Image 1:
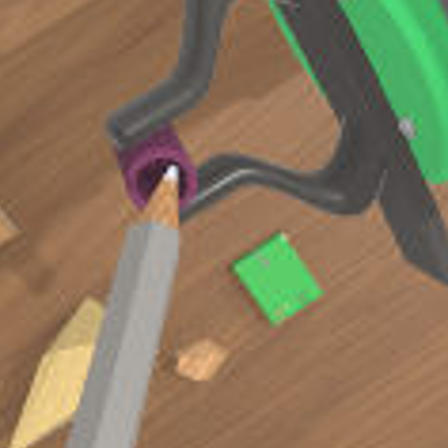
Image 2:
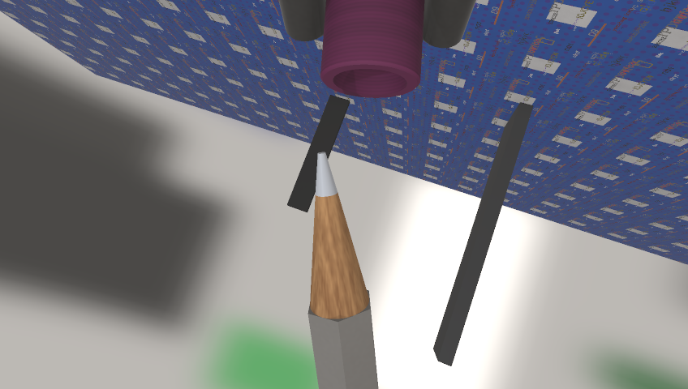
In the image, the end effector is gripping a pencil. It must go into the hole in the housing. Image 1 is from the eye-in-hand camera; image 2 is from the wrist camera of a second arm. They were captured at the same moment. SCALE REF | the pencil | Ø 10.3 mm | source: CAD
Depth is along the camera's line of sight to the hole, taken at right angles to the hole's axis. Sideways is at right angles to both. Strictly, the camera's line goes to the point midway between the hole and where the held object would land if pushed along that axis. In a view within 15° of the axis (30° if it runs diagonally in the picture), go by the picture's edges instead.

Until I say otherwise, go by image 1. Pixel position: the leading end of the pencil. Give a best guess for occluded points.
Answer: x=172, y=167
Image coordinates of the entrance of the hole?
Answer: x=162, y=182
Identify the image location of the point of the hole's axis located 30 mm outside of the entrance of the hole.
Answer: x=183, y=234
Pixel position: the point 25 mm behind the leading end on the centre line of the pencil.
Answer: x=152, y=248
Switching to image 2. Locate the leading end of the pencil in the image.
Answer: x=321, y=152
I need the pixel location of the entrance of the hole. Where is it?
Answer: x=369, y=83
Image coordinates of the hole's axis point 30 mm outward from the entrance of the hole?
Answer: x=356, y=293
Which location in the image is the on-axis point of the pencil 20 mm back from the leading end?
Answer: x=337, y=285
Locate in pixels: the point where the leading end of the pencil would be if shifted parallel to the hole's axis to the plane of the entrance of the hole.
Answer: x=327, y=70
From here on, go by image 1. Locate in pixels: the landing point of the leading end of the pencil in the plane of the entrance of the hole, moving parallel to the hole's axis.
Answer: x=165, y=150
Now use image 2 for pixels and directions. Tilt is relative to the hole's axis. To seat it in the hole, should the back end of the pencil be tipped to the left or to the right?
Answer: left
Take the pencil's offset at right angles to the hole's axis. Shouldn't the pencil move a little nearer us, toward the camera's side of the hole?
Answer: No
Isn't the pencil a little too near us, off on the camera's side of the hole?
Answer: Yes
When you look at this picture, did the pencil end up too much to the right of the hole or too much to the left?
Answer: left
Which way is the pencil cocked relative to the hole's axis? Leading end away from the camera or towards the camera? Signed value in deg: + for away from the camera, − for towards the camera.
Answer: -23
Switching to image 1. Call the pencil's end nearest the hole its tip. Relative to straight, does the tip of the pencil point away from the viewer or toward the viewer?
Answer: toward
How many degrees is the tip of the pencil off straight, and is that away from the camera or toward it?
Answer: 12°, toward the camera
